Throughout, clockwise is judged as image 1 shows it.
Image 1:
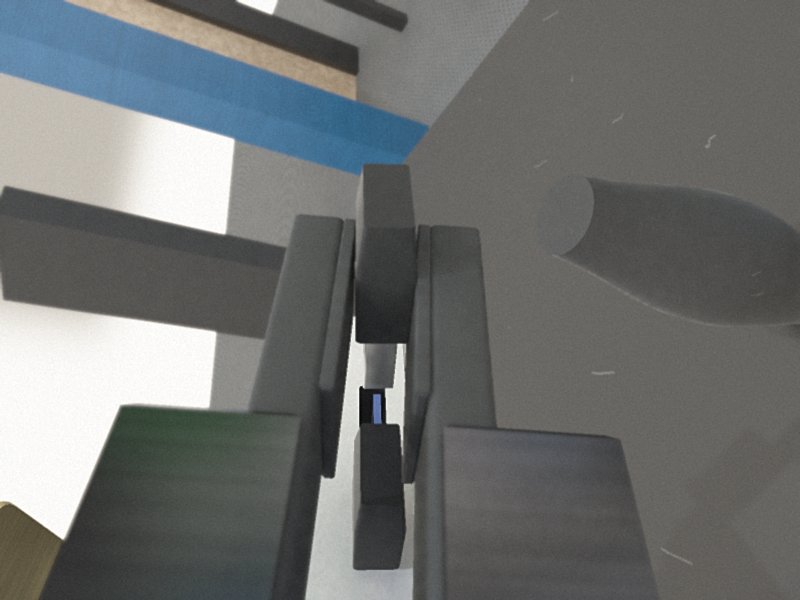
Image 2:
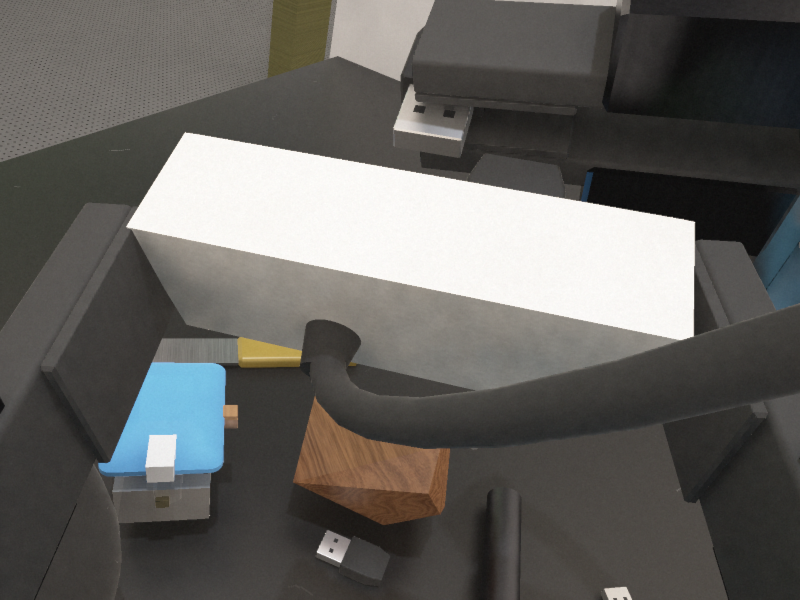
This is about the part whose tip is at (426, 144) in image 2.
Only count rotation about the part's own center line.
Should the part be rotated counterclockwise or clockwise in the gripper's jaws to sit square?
clockwise

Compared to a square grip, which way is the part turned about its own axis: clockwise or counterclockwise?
counterclockwise
